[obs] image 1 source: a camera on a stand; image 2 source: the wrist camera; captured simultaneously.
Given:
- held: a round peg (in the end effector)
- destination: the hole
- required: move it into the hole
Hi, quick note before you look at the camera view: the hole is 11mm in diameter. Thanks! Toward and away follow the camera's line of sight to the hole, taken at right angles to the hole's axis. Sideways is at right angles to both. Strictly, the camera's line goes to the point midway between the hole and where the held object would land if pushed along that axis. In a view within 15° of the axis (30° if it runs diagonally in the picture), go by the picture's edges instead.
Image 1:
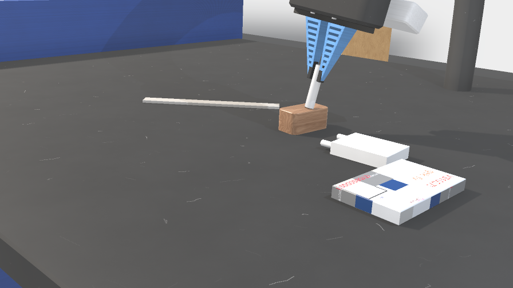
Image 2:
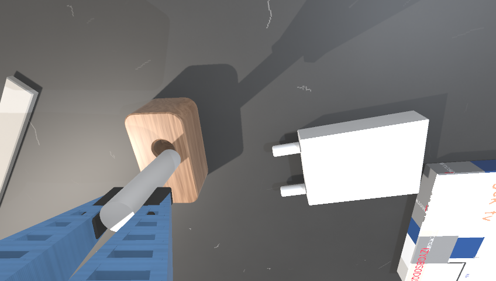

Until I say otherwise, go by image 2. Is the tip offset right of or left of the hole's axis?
Right

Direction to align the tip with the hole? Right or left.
Left

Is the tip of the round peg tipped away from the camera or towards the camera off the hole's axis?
Away

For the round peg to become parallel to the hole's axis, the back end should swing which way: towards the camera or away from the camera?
Away

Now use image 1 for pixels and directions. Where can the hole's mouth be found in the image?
(310, 107)

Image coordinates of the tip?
(309, 107)

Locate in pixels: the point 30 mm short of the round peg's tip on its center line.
(316, 82)

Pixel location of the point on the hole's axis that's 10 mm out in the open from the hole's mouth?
(310, 98)

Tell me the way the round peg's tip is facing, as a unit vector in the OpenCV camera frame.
[-0.24, 0.94, 0.26]

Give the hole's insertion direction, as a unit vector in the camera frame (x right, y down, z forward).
[-0.04, 0.95, 0.32]

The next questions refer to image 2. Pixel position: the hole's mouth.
(163, 150)

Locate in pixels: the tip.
(170, 159)

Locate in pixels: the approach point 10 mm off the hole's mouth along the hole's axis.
(154, 160)

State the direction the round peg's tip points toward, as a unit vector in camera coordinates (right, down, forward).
[-0.01, -0.28, 0.96]

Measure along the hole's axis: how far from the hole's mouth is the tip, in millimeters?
1.2 mm

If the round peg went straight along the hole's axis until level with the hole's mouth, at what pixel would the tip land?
(171, 157)

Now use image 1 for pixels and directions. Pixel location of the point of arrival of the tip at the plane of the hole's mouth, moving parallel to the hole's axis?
(309, 108)

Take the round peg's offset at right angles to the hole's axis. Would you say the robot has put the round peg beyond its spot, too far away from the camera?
No

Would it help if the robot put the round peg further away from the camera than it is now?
Yes
